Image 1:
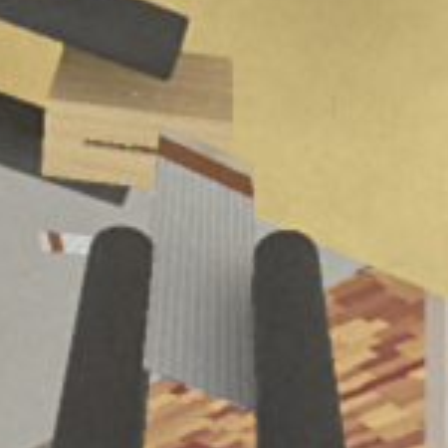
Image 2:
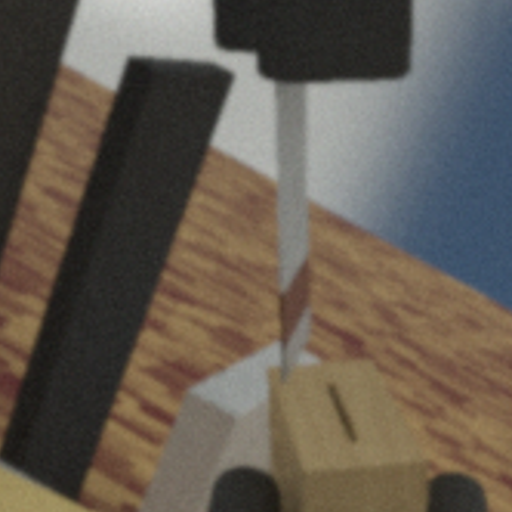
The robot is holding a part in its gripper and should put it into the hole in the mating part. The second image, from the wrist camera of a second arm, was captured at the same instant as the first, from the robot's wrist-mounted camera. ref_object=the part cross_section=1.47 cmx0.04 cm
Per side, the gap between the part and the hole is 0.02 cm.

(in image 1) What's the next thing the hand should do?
Twist the part 20 degrees counterclockwise, as seen from its tail end. Shift the part 10.0 mm left and 2.9 mm away from the camera. Then push it straight in.
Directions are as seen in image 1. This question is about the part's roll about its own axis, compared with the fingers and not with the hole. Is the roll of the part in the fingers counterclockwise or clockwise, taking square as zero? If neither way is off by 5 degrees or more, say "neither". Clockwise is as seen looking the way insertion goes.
Clockwise
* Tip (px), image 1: x=206, y=144
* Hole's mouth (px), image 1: x=136, y=149
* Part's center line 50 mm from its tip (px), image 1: x=201, y=363
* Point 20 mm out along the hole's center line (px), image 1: x=126, y=220
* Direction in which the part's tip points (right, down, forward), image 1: [-0.05, -0.54, 0.84]
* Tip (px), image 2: x=296, y=358
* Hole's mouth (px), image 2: x=341, y=409
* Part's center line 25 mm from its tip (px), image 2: x=292, y=129
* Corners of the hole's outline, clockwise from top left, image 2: x=324, y=382, x=332, y=382, x=359, y=440, x=350, y=440
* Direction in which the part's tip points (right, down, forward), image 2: [-0.02, 0.87, 0.50]
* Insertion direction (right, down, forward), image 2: [-0.02, 0.87, 0.50]
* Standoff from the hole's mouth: 2.2 mm
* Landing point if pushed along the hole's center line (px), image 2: x=296, y=376
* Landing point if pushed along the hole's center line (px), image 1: x=206, y=137
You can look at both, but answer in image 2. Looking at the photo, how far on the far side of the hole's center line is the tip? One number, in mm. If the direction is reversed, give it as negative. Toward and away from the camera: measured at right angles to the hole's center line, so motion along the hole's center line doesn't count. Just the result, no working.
+9.2
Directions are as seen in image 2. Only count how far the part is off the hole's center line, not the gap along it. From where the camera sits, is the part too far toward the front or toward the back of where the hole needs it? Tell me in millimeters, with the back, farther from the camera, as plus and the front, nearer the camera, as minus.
+9.2 mm
